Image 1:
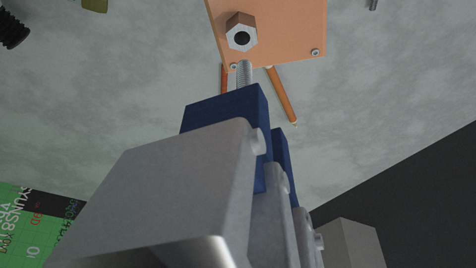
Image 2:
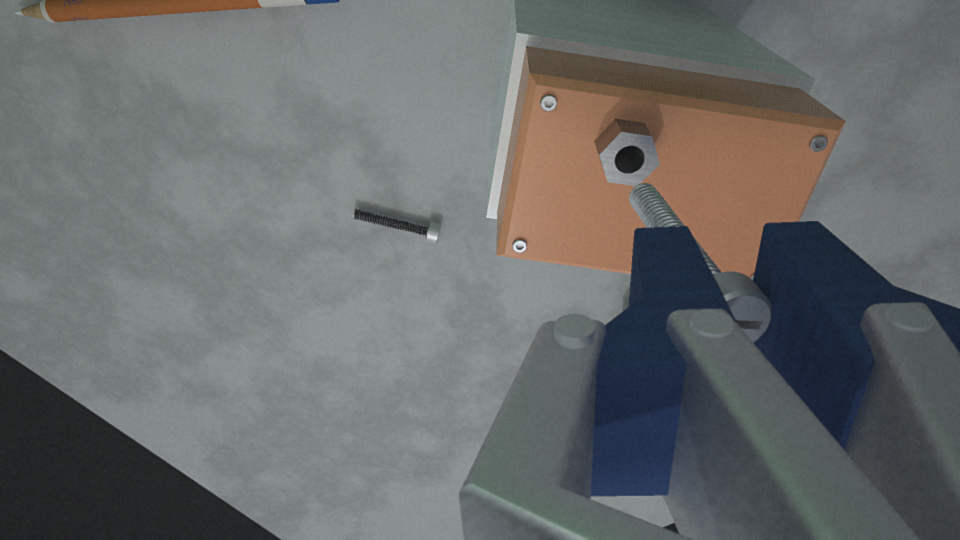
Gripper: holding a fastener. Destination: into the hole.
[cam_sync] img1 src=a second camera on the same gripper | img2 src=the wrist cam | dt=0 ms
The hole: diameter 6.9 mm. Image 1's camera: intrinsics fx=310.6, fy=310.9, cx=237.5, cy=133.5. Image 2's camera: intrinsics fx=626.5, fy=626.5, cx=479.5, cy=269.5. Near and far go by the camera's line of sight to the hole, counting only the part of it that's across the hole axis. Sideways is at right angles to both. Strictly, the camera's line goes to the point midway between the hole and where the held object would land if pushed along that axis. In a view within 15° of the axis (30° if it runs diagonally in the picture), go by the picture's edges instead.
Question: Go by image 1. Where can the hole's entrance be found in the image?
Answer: (242,38)

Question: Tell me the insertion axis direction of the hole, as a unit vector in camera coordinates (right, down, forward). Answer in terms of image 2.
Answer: [0.03, -0.53, 0.85]

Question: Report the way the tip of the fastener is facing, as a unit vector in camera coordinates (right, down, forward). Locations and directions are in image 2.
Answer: [-0.10, -0.53, 0.84]

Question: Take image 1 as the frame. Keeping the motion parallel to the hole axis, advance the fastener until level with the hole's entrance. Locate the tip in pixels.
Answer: (243,38)

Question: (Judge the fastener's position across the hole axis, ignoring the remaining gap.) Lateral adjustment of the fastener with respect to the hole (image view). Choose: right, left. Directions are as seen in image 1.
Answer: Left

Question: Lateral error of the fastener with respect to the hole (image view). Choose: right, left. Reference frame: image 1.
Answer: Right

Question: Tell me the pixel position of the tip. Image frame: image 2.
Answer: (642,195)

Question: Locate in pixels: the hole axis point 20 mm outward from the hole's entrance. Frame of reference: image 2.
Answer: (646,197)

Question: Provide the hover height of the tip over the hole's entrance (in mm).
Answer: 17.8 mm

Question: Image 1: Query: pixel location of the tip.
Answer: (244,65)

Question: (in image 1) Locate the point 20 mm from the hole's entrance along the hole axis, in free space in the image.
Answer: (243,69)

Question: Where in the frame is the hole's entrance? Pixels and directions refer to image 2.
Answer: (629,159)

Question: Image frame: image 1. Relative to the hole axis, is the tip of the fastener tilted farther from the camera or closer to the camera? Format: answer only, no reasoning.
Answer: farther

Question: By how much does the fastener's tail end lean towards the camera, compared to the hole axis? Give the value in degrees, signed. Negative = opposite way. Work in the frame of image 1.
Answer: 7.4

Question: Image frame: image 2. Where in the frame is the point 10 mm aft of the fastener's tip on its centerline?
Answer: (658,217)

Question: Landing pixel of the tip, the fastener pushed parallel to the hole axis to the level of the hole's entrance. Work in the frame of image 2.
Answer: (627,162)

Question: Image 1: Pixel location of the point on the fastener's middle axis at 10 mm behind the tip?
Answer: (244,80)
